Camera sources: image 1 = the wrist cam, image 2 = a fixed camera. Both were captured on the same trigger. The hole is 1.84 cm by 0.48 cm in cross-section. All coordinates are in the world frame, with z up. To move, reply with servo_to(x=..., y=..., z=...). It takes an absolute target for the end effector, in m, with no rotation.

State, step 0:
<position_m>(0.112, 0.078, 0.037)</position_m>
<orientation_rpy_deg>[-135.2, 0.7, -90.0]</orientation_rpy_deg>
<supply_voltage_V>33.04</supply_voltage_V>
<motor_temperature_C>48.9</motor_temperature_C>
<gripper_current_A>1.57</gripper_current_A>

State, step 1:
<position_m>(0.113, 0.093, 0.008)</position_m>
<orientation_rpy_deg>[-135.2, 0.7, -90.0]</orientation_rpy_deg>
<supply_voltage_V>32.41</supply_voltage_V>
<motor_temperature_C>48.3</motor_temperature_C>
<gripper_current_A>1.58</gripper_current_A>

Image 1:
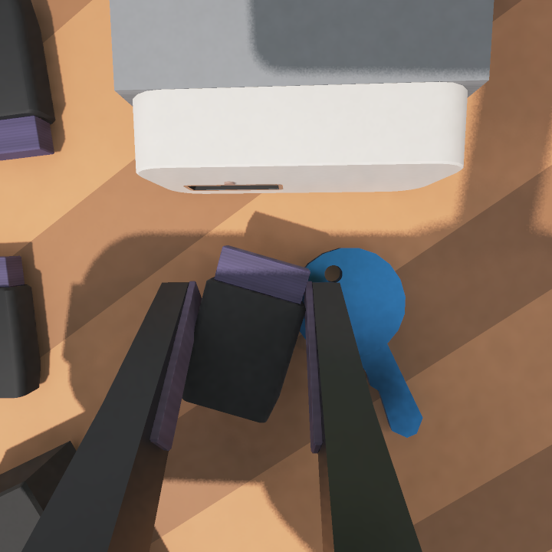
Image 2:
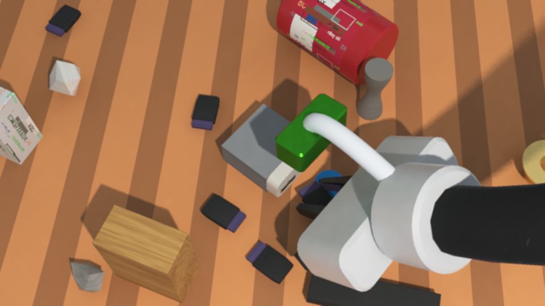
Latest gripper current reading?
1.58 A
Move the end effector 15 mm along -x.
servo_to(x=0.098, y=0.093, z=0.008)
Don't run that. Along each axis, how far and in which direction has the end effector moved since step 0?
(0.001, 0.015, -0.029)
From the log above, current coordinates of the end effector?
(0.113, 0.093, 0.008)
